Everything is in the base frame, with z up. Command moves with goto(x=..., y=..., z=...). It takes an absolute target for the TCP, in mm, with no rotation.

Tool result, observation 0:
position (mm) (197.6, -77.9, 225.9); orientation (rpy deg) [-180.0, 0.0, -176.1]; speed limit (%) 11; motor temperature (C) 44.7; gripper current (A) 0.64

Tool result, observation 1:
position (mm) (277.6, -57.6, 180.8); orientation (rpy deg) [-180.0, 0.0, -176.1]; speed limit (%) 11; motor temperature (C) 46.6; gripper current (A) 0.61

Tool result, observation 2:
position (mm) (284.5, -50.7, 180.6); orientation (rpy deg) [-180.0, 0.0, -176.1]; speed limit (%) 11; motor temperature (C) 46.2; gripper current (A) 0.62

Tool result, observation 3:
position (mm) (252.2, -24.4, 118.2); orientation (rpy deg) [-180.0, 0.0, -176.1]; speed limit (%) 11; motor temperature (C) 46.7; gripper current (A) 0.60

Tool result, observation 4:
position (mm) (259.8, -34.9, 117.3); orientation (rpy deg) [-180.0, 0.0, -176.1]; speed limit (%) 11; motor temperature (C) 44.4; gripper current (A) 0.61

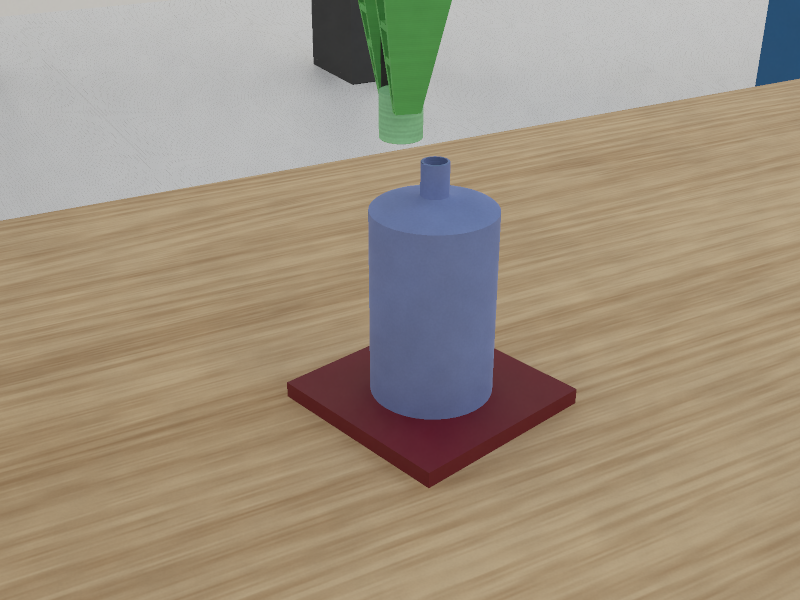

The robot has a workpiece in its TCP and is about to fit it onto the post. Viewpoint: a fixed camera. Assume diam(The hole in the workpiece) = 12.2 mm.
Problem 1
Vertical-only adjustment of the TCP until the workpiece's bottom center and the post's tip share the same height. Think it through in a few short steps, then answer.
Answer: Now at (259.8, -34.9, 117.3)
Move by (0.0, 0.0, -9.3)
x: 259.8 + 0.0 = 259.8
y: -34.9 + 0.0 = -34.9
z: 117.3 - 9.3 = 108.0
Answer: goto(x=259.8, y=-34.9, z=108.0)

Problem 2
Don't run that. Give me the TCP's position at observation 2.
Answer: (284.5, -50.7, 180.6)

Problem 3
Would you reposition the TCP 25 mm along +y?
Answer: goto(x=259.8, y=-9.9, z=117.3)

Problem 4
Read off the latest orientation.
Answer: [-180.0, 0.0, -176.1]
